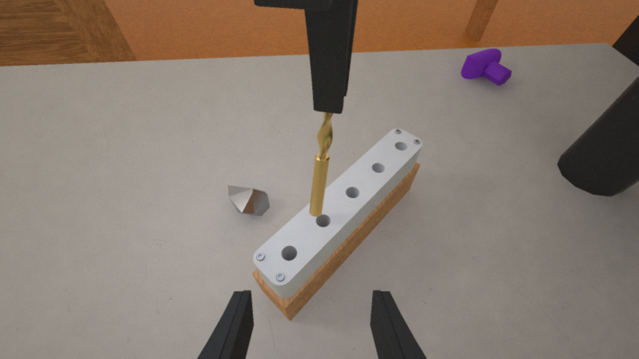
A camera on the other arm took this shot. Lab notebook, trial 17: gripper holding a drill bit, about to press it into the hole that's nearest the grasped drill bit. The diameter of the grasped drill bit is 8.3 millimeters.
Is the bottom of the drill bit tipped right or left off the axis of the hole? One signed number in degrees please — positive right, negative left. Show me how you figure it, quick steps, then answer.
Bottom at [315, 213]
50 mm back along its center line: [323, 147]
If it were straight, that would be at [314, 163]
The difference has a component of 9.5 px right
At about 1.89 px/mm, that's 9.5 / 1.89 = 5.0 mm
Its top leans asin(5.0 / 50) = 6° that way, so its bottom points left
=> -6
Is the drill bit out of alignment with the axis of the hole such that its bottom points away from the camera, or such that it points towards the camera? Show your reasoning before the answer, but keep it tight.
If it were straight, the drill bit would be seen about 31° from end-on
It's seen about 46° from end-on
Its top leans 46 - 31 = 15° away from the camera, so its bottom points towards the camera
=> Towards
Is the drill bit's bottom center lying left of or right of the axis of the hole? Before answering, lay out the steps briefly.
Bottom at [315, 213], hole at [323, 220]
Gap along the axis ≈ 8.5 mm
Pushed straight in, it lands at [315, 219]
Its miss has a component of 7.5 px left
Scale that way ≈ 1.47 px/mm
Offset = 7.5 / 1.47 = 5.1 mm
=> Left
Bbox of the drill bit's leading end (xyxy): [310, 209, 320, 216]
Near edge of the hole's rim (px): [323, 227]
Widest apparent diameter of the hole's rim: 15 px
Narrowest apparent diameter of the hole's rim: 13 px
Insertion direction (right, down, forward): [0.02, 0.60, 0.80]
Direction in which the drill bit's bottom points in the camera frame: [-0.08, 0.78, 0.62]
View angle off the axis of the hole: 29°
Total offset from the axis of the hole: 5.1 mm
